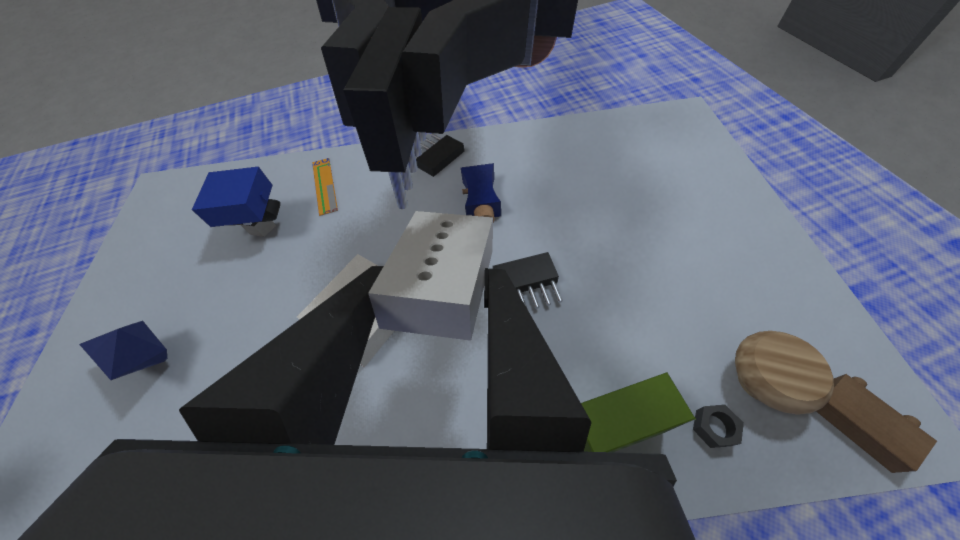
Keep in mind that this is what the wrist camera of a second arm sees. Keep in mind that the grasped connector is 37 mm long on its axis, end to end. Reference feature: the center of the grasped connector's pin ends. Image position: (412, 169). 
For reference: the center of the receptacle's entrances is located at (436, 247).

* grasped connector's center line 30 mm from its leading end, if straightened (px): (397, 63)
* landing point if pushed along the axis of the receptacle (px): (423, 246)
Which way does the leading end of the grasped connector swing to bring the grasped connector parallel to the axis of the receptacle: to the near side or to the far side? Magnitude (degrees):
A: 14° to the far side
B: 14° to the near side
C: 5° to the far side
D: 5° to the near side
B
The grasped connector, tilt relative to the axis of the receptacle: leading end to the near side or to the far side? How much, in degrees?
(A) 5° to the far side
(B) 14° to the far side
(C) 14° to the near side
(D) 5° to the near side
B
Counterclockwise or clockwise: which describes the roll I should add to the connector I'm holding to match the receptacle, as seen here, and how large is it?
Clockwise, 5°.
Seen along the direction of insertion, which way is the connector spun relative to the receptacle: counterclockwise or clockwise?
It's spun counterclockwise.
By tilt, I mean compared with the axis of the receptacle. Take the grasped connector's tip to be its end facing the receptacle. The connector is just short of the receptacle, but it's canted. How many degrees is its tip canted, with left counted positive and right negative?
-3°
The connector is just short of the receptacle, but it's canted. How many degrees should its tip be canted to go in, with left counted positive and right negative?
+3°
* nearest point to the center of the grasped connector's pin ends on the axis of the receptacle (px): (428, 170)
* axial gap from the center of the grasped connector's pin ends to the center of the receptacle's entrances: 30.6 mm
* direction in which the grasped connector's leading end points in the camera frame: [0.01, 0.57, 0.82]
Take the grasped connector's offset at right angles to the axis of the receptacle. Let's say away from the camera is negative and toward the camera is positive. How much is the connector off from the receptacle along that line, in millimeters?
-1.5 mm
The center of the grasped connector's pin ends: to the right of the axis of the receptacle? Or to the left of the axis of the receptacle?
left
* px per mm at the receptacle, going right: 2.7
